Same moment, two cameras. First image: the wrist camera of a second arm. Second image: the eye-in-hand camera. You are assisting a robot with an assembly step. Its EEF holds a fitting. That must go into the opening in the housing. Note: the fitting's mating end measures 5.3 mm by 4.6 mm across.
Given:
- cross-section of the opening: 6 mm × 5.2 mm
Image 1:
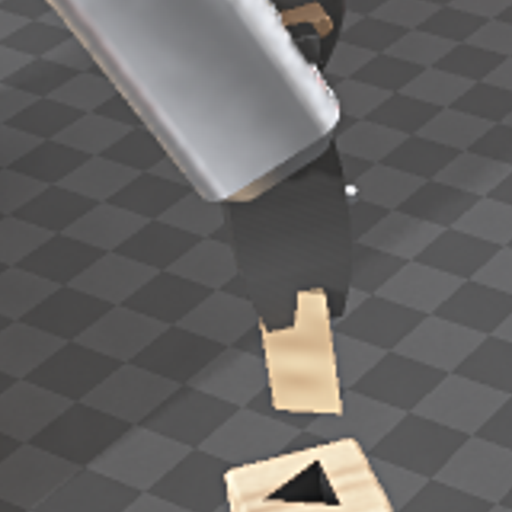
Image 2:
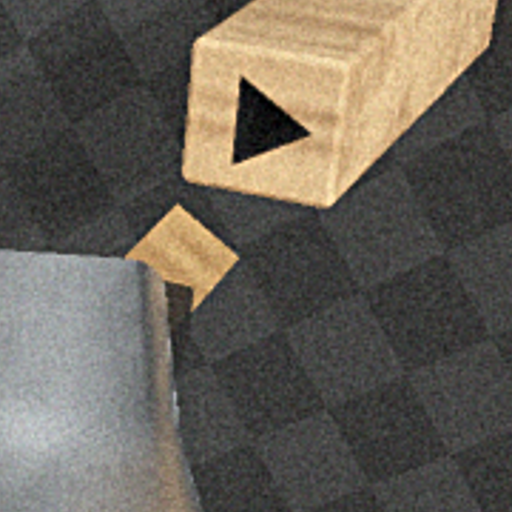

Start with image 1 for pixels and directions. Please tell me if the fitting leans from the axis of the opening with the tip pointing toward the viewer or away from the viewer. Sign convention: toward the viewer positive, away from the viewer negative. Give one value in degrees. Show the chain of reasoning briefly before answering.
Tip at (313, 400)
10 mm back along its center line: (297, 289)
If it were straight, that would be at (300, 294)
The difference has a component of 5.3 px away from the viewer
At about 7.66 px/mm, that's 5.3 / 7.66 = 0.7 mm
Its rear end leans asin(0.7 / 10) = 4° that way, so its tip points toward the viewer
=> +4

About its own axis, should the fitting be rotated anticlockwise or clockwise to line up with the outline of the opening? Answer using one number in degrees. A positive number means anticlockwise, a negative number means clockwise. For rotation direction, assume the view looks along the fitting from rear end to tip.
+3

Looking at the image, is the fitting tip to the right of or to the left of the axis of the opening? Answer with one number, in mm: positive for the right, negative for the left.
+1.3

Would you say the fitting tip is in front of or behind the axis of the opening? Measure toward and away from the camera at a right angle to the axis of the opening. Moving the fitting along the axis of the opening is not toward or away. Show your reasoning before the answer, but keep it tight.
Image 1: tip at (313, 400), opening at (307, 487)
Image 2: tip at (195, 245), opening at (261, 125)
Let g be the gap along the axis, d the offset away from image 1's camera, and s the offset to the right in image 1
s ≈ 1.3 mm
In image 1 it looks 6.6 mm out along the axis: 0.77 g + 0.64 d = 6.6
In image 2 it looks 3.3 mm across the axis (down is positive): 0.51 d - 0.86 s = 3.3
Solving: g = 1.4 mm, d = 8.7 mm
=> behind

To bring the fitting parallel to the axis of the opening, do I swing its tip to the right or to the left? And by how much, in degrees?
left, 1°
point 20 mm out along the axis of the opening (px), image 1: (277, 263)
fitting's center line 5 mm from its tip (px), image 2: (166, 277)
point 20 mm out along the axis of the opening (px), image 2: (136, 230)
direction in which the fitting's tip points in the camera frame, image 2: [0.47, -0.55, 0.69]
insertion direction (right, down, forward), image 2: [0.47, -0.49, 0.73]
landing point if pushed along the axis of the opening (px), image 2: (203, 238)
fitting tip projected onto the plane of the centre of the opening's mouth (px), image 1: (315, 414)

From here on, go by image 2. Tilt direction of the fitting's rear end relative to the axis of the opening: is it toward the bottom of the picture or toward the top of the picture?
down
